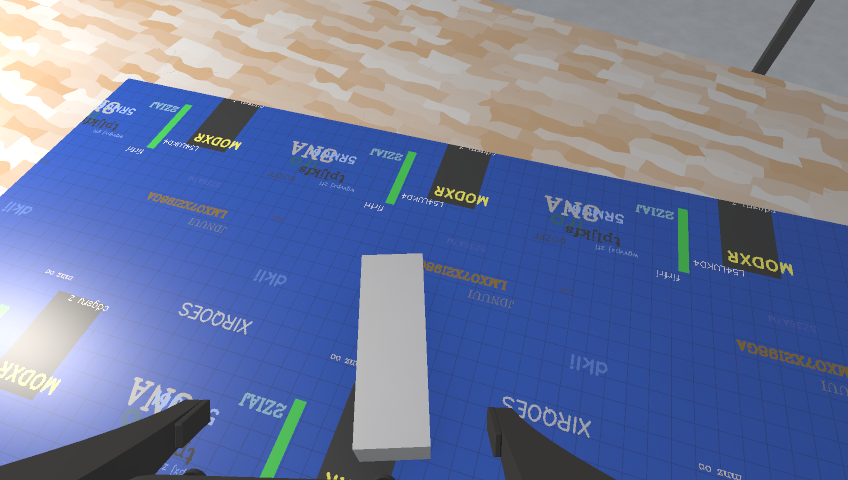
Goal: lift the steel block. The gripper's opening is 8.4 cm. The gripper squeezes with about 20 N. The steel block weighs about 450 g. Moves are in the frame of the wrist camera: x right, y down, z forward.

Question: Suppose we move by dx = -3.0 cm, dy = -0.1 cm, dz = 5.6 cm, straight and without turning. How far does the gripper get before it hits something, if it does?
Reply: About 5.6 cm

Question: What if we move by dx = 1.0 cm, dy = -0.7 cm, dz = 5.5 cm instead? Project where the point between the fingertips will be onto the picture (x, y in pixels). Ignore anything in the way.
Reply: (392, 348)

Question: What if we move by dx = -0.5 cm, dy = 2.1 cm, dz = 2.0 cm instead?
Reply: (342, 453)

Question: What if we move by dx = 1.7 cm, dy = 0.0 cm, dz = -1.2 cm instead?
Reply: (403, 428)
